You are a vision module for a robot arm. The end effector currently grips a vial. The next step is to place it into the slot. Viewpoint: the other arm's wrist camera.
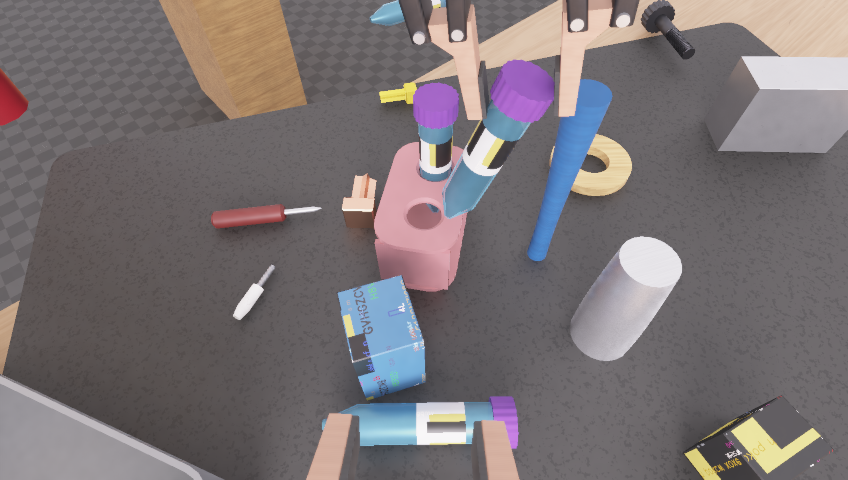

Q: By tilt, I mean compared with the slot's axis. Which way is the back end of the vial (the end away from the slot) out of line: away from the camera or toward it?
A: Toward it
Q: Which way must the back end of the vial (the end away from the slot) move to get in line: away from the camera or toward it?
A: Away from the camera
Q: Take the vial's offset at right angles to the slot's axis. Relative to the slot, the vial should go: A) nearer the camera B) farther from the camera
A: B
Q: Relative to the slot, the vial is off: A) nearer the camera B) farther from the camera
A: A
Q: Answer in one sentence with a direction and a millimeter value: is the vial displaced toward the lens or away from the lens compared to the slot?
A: It is displaced 5.3 mm toward the lens.
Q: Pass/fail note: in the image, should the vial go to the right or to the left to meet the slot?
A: To the left
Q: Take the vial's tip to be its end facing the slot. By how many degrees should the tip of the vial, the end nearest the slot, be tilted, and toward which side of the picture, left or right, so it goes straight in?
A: 18° to the right
